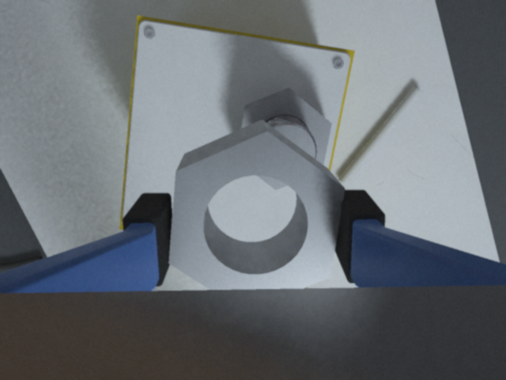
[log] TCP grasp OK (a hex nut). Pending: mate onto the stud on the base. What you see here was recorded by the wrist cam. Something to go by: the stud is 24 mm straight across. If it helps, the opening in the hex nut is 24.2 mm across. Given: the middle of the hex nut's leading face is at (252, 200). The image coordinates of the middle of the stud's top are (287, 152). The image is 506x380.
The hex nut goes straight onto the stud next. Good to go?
Not yet. Swing the hex nut's back end 2° left, pivoting on its leading end. Shift the hex nut 14.0 mm right and 1.0 mm up in the image. Then guide it straight on.
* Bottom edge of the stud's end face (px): (287, 179)
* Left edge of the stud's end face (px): (260, 152)
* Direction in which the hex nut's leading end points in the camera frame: [-0.05, -0.26, 0.97]
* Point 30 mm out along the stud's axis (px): (294, 171)
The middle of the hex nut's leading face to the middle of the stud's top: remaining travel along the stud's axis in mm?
Can't tell exactly when looking along the axis: probably 41 to 61 mm. A look from the side would help.
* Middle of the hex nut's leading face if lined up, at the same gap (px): (303, 196)
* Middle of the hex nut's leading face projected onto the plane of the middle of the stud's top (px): (251, 155)
